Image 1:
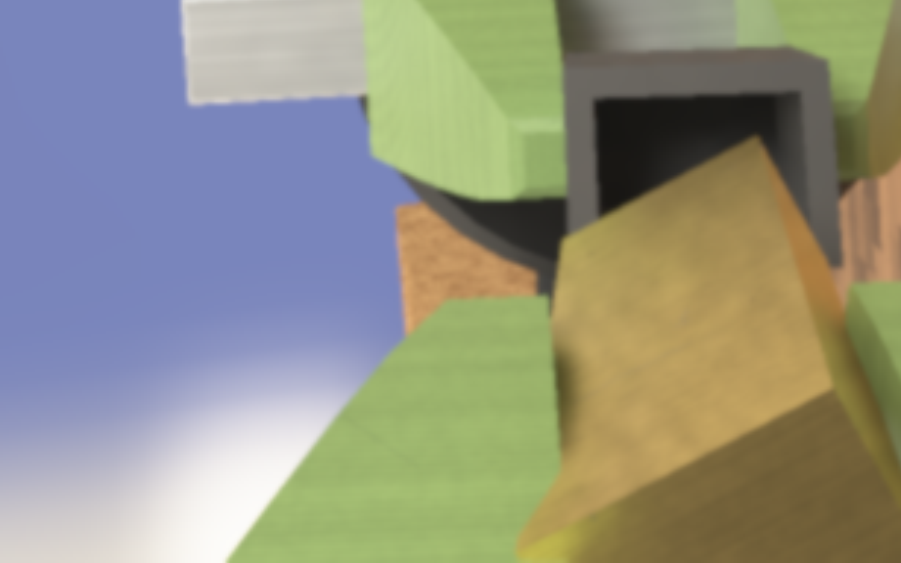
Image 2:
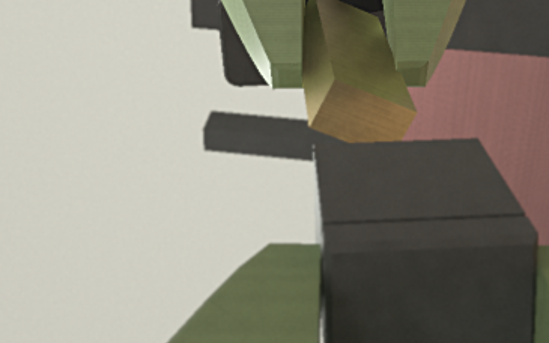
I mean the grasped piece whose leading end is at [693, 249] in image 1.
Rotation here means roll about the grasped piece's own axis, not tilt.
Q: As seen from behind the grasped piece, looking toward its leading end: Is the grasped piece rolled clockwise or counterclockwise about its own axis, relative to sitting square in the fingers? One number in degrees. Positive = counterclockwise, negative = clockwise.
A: 27
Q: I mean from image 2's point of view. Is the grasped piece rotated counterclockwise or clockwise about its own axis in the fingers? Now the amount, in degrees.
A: clockwise, 27 degrees
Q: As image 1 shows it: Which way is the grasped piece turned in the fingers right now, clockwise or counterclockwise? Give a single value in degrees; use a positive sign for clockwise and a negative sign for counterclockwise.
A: -27
